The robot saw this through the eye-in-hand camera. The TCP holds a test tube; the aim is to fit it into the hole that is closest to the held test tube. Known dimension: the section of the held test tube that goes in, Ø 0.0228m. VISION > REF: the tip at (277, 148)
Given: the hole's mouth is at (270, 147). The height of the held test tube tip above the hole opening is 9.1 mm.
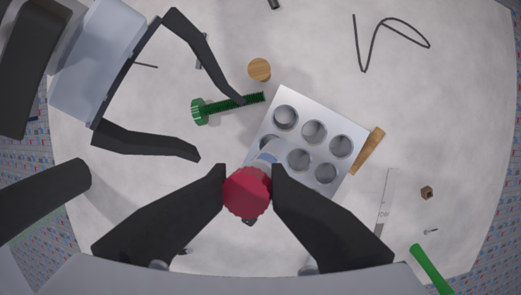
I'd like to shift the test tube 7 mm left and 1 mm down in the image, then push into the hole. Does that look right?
Not yet. Tilt the test tube's tail end 7° right, pivoting on its tip. Then make that move, and push it straight in.
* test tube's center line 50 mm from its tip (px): (268, 160)
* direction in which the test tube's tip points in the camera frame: [0.22, -0.21, 0.95]
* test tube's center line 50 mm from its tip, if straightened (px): (276, 161)
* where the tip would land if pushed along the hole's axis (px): (277, 146)
